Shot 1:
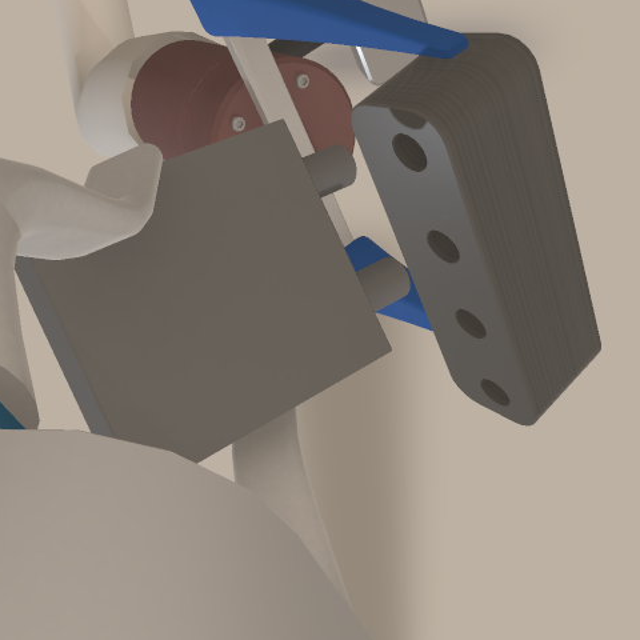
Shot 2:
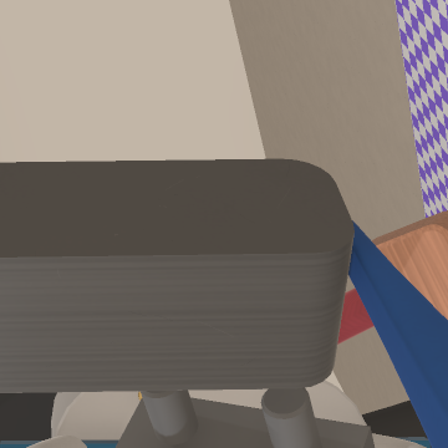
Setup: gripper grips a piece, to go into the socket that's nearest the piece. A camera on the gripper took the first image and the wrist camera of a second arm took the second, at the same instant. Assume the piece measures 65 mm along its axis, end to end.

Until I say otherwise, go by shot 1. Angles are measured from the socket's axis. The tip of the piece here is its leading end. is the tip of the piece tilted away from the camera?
yes
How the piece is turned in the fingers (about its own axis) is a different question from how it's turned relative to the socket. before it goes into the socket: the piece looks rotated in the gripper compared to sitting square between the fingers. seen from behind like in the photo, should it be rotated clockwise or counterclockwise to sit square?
clockwise
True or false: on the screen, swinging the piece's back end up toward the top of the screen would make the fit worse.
True
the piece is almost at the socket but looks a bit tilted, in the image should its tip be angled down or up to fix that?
its tip should be angled up.
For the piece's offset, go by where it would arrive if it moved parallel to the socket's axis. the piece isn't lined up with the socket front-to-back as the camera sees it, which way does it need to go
back, away from the camera
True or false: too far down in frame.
False
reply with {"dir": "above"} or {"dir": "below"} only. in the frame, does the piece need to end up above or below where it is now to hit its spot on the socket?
{"dir": "below"}
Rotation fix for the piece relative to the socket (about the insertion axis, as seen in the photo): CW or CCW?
CW
